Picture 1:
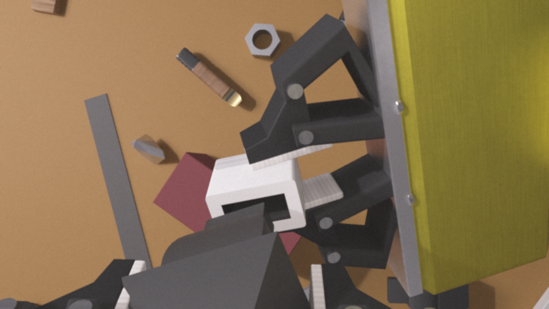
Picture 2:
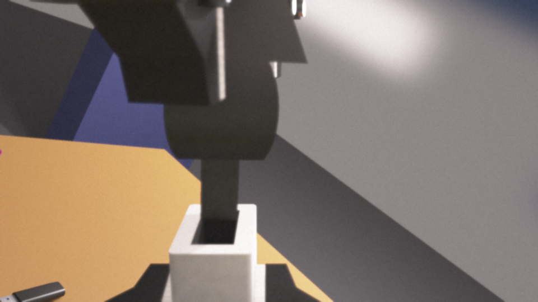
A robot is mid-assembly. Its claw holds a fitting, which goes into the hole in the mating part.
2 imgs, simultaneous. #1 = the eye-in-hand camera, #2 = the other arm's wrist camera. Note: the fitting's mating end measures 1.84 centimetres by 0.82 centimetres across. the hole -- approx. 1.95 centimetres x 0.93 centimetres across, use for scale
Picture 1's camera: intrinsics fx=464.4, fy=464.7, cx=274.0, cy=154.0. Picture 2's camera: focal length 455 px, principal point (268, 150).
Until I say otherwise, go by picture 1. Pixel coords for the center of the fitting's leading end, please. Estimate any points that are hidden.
(240, 221)

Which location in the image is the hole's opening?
(256, 211)

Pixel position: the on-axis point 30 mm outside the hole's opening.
(249, 282)

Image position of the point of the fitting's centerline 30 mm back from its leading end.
(228, 290)

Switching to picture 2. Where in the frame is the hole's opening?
(217, 225)

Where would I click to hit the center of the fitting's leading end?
(218, 205)

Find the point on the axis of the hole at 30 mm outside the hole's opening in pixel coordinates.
(213, 97)

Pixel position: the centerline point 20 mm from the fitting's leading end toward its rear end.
(220, 124)

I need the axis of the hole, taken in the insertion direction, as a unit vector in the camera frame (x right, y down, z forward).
[0.00, 0.97, 0.25]

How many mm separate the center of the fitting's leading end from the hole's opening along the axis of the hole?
3.2 mm

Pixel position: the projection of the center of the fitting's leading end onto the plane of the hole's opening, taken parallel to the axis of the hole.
(218, 217)

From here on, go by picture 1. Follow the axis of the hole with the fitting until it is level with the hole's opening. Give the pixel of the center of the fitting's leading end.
(241, 215)

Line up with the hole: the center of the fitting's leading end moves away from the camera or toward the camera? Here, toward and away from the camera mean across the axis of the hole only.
Toward

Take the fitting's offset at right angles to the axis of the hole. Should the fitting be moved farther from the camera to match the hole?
No

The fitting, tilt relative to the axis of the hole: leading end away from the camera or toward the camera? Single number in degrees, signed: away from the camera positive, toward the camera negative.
+3

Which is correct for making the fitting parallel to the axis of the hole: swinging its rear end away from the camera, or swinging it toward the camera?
Away

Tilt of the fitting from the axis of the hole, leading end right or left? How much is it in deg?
Right, 1°

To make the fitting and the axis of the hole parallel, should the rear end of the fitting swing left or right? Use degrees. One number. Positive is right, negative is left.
+1

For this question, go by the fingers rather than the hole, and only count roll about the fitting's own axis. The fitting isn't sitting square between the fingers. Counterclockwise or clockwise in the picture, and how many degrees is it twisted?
Counterclockwise, 21°

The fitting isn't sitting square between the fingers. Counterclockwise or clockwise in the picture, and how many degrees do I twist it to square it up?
Clockwise, 21°

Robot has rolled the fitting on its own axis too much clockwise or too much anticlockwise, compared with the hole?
anticlockwise

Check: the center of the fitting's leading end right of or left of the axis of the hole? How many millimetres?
Left, 4.3 mm

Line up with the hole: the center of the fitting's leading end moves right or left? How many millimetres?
Right, 4.3 mm

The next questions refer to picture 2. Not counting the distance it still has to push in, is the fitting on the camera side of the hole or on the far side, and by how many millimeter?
On the far side, 4.7 mm.

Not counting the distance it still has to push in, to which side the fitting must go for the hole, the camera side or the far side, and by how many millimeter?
To the camera side, 4.7 mm.
